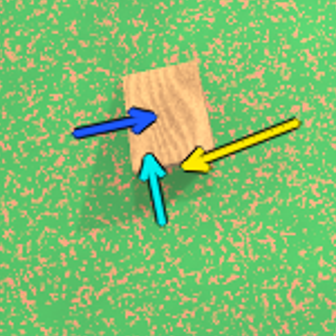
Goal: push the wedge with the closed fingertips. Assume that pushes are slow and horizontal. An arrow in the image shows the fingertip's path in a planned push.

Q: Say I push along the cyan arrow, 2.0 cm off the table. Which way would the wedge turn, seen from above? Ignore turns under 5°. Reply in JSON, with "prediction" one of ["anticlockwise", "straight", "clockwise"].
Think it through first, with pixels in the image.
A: The push goes from (162, 222) to (148, 158).
In the image, it goes mostly up.
The center of mass is at (170, 127).
The push's line passes left of the center of mass.
Pushing up, left of the center of mass, turns it clockwise.
Answer: {"prediction": "clockwise"}
